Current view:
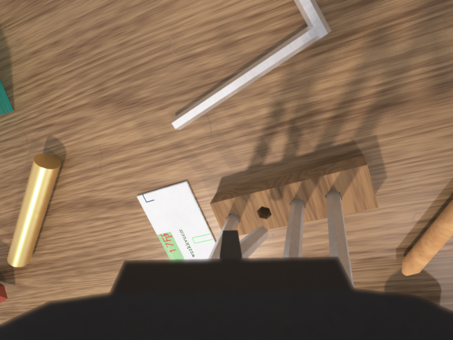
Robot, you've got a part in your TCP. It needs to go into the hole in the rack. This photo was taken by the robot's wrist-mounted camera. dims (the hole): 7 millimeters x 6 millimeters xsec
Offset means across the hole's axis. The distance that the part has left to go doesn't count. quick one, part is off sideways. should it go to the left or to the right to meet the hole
to the left
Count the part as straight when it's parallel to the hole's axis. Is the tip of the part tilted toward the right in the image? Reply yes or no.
yes
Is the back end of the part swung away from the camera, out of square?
No
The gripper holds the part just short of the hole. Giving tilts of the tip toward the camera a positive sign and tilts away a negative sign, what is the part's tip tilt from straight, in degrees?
-19°
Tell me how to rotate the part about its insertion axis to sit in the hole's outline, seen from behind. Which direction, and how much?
Counterclockwise, 21 degrees
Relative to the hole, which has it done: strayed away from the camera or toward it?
away
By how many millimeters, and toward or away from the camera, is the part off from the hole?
2.1 mm away from the camera.
